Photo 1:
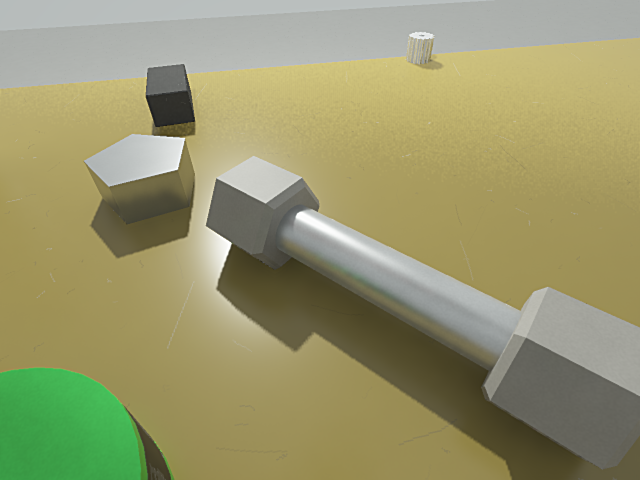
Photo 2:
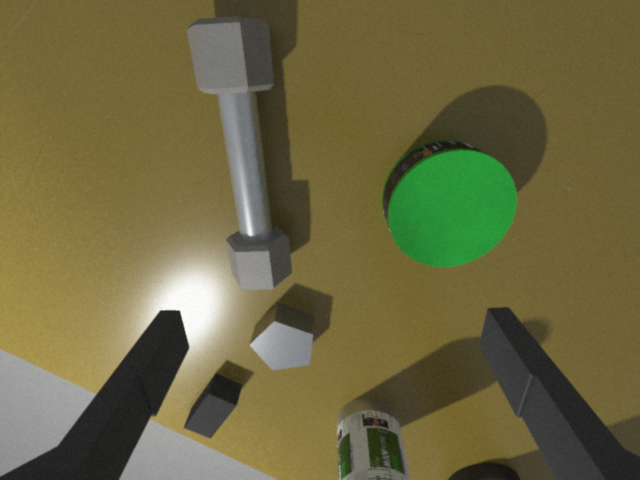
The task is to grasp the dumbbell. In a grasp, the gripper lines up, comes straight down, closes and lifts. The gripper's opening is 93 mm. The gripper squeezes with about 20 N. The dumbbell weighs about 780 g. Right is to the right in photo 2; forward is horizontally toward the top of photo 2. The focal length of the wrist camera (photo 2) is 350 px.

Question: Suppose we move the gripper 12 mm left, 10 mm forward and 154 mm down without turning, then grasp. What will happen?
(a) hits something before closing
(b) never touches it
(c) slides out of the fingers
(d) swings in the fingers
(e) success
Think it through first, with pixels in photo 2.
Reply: Open fingertips: (246, 168) and (379, 165)
Their height above the table: 17 mm
Way in: a finger hits the dumbbell at (239, 163).
Answer: a
